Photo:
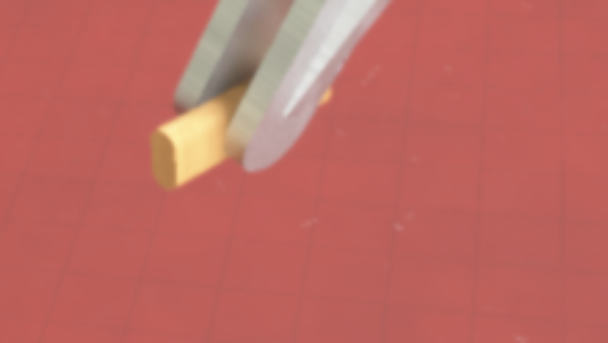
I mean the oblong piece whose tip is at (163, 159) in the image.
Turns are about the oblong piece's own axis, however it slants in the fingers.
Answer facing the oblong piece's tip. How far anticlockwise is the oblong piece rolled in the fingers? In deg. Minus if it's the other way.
+16

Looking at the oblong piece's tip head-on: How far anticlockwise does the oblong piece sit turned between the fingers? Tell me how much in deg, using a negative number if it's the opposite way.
+16

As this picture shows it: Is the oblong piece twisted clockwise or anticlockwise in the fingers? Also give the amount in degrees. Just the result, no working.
16° anticlockwise
